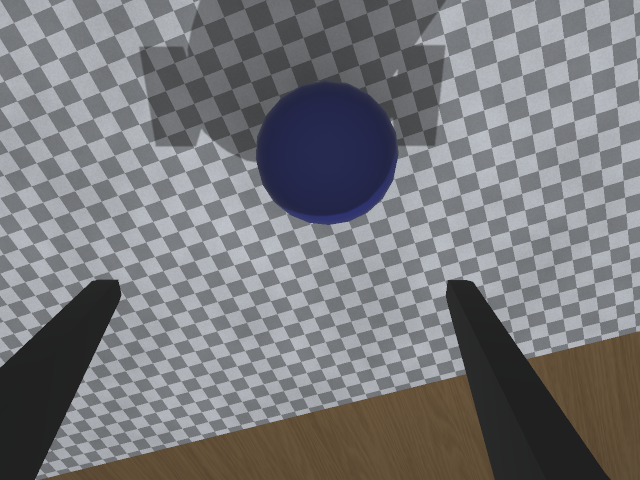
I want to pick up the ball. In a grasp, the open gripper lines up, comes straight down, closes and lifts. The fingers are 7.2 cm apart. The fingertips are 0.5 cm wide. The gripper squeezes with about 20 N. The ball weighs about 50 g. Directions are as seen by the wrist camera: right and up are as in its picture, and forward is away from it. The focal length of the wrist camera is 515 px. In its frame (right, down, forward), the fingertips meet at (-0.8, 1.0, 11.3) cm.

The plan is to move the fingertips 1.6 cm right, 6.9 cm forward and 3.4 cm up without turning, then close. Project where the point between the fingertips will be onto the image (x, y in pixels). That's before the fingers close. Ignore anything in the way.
(343, 174)

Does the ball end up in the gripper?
No.
